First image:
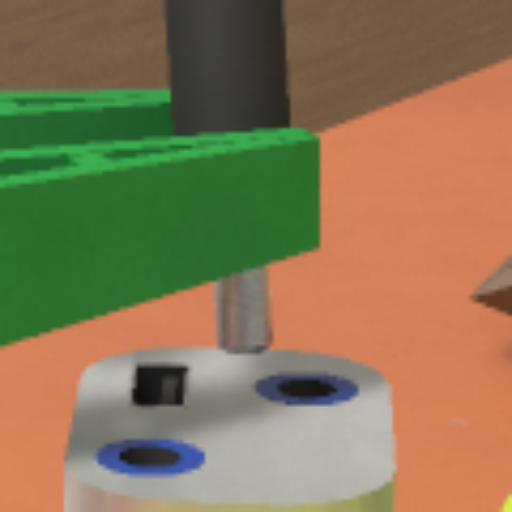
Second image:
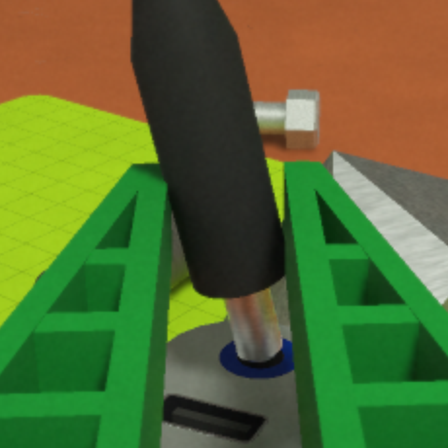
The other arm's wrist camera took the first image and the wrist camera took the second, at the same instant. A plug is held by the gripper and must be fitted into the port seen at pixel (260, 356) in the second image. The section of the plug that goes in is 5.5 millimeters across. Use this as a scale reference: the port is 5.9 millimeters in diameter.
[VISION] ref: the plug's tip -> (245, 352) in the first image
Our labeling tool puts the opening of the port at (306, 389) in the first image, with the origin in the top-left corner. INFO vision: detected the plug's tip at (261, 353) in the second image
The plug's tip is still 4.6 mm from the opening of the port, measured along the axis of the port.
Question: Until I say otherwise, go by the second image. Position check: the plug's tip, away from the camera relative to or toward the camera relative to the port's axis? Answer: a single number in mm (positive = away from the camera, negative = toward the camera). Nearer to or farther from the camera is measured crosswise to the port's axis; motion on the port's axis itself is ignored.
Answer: -6.8
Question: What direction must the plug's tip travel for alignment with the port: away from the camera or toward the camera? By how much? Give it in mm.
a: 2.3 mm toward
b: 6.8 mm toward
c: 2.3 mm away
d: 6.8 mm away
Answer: d
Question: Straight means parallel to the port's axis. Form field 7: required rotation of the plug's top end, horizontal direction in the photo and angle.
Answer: Right, 12°
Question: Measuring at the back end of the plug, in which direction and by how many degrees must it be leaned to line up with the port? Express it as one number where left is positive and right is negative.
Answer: -12°
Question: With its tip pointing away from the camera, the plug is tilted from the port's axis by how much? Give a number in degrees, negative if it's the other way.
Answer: 0
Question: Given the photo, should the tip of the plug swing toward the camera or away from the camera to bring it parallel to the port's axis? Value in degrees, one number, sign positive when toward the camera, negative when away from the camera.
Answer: 0
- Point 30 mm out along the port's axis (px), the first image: (316, 93)
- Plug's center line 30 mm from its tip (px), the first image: (226, 44)
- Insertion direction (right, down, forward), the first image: [0.00, 0.94, 0.35]
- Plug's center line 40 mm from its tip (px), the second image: (180, 31)
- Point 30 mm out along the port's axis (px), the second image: (259, 132)
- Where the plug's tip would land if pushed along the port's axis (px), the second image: (261, 386)
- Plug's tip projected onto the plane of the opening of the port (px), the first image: (244, 396)
